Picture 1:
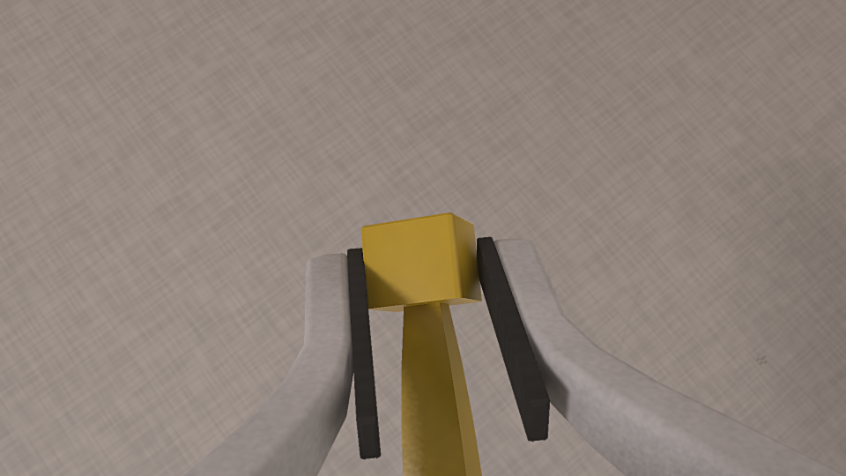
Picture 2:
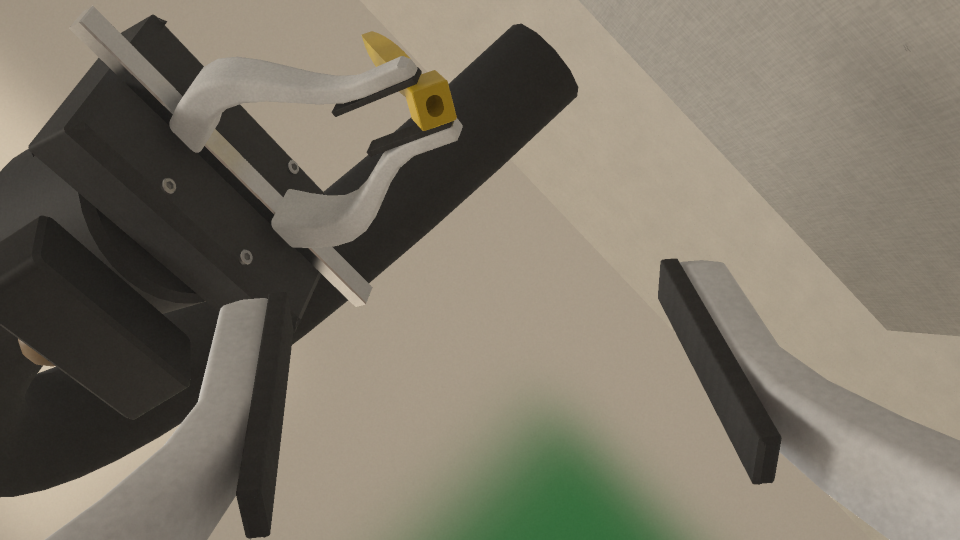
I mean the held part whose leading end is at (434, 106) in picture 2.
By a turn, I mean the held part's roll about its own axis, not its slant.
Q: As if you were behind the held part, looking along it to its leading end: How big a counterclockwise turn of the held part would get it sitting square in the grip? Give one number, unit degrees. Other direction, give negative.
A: -22.0
